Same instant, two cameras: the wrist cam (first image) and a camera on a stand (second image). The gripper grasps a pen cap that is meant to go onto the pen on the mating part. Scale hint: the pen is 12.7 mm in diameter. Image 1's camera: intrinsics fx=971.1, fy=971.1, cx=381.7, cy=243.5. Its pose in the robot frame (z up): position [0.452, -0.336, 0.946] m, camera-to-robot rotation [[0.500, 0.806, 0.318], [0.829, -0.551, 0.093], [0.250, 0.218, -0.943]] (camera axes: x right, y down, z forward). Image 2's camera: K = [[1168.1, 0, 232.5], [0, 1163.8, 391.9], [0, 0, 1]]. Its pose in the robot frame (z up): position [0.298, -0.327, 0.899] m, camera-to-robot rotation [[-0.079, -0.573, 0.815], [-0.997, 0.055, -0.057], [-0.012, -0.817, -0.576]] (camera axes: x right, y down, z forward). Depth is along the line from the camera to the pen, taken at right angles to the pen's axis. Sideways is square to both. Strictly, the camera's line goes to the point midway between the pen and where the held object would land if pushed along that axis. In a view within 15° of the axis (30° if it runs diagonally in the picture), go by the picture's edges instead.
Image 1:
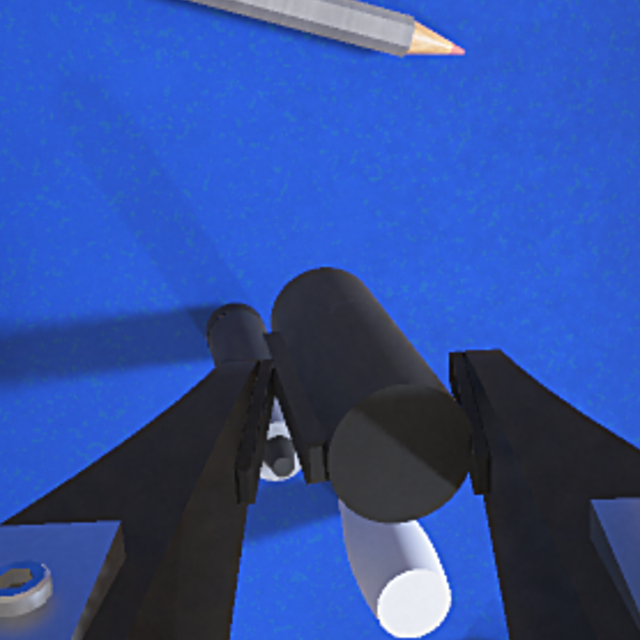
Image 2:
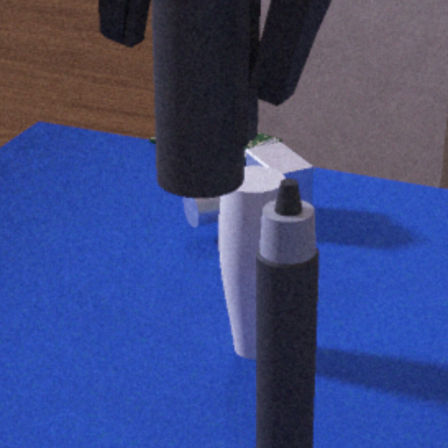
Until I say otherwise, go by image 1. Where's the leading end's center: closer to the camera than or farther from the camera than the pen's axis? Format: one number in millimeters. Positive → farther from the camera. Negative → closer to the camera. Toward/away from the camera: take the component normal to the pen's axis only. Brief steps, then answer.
Image 1: leading end at (323, 318), pen at (283, 467)
Image 2: leading end at (200, 180), pen at (289, 182)
Let g be the gap along the axis, d the offset away from image 1's camera, and s the offset to the right in image 1
s ≈ 16.4 mm
In image 1 it looks -19.3 mm out along the axis: 0.45 g + 0.89 d - 0.09 s = -19.3
In image 2 it looks 0.1 mm out along the axis: 0.91 g + 0.42 d + 0.01 s = 0.1
Solving: g = 12.0 mm, d = -26.1 mm
Answer: -26.1

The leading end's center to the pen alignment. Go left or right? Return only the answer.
left

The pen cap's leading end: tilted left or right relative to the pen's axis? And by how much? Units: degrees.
right, 1°

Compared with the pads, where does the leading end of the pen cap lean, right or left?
left
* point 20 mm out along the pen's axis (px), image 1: (303, 523)
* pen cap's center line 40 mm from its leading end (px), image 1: (384, 424)
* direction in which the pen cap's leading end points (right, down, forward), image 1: [-0.24, -0.24, 0.94]
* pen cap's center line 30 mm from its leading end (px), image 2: (199, 25)
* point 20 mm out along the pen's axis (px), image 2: (290, 93)
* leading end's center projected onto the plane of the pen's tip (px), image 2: (202, 236)
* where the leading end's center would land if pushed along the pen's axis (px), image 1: (309, 297)
